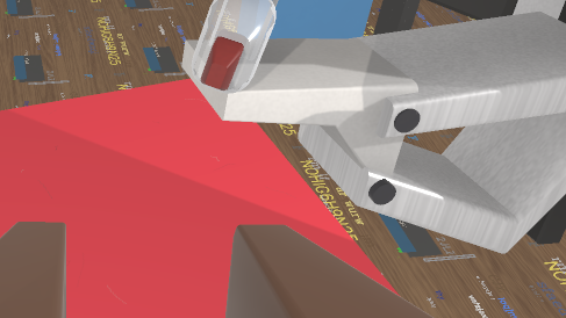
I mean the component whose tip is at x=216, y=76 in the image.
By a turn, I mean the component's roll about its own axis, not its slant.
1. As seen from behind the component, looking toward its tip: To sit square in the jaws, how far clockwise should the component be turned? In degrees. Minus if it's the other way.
10
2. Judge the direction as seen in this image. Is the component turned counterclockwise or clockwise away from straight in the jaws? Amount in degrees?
Clockwise, 10°
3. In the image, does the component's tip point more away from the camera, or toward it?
Toward
